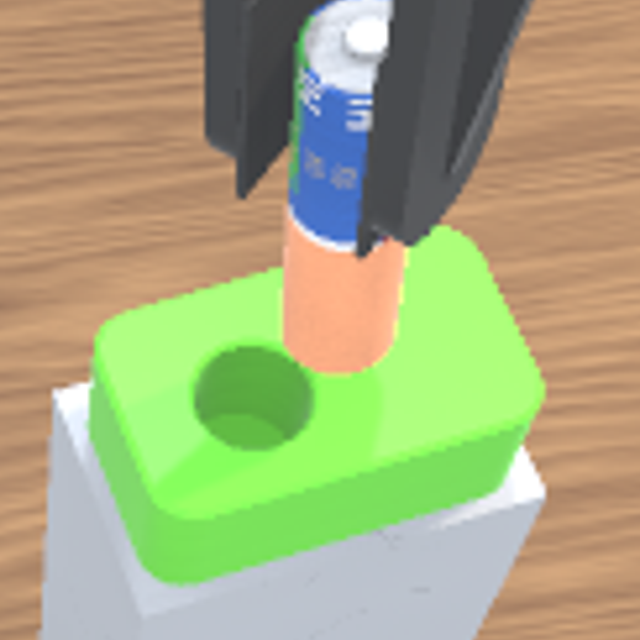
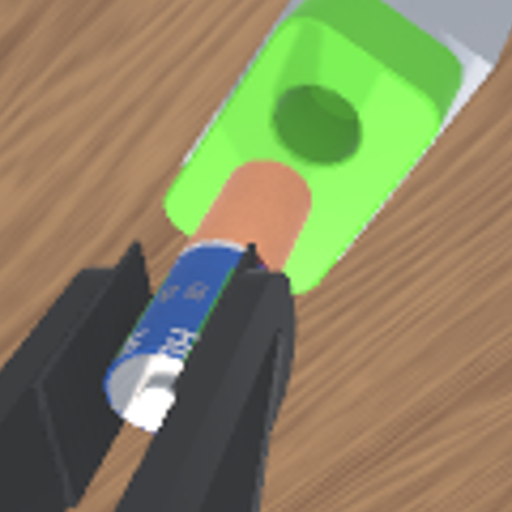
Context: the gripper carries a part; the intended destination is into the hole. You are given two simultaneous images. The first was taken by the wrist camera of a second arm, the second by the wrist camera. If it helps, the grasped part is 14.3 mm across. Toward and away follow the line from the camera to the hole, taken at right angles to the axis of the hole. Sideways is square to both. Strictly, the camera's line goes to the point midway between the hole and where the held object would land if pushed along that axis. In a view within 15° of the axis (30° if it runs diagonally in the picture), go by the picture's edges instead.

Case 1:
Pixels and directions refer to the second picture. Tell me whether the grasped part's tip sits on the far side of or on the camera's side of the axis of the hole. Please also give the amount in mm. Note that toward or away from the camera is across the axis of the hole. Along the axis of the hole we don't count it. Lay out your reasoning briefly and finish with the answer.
The second picture: leading end at [269, 195], hole at [316, 127]
The first picture: leading end at [337, 328], hole at [253, 394]
Let g be the gap along the axis, d the offset away from the second picture's camera, and s the offset to the right in the second picture
s ≈ 0.4 mm
In the second picture it looks 13.8 mm out along the axis: 0.56 g + 0.83 d = 13.8
In the first picture it looks 8.5 mm across the axis (right is positive): 0.85 d - 0.52 s = 8.5
Solving: g = 9.5 mm, d = 10.2 mm
Final answer: 10.2 mm to the far side

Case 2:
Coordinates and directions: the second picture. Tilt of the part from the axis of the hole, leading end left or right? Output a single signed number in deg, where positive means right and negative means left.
-4

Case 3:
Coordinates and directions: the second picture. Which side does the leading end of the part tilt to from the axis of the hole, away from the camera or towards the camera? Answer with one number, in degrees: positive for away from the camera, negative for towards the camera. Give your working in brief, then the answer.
Leading end at [269, 195]
50 mm back along its center line: [161, 394]
If it were straight, that would be at [123, 396]
The difference has a component of 18.5 px towards the camera
At about 5.58 px/mm, that's 18.5 / 5.58 = 3.3 mm
Its rear end leans asin(3.3 / 50) = 4° that way, so its leading end points away from the camera
Final answer: 4
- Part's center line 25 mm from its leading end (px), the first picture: [351, 199]
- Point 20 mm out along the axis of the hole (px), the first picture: [272, 306]
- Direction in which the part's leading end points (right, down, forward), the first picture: [0.09, 0.41, 0.91]
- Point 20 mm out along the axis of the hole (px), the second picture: [273, 185]
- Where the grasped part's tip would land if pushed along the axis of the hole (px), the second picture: [290, 167]
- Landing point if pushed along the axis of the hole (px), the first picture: [326, 369]

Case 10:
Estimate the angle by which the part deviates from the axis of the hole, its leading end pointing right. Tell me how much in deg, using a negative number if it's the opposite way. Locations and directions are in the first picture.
5

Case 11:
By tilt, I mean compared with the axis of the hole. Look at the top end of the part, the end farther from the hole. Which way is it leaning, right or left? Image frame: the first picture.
Left

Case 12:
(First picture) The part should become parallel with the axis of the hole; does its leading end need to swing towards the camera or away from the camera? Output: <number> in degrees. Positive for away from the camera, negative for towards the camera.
1
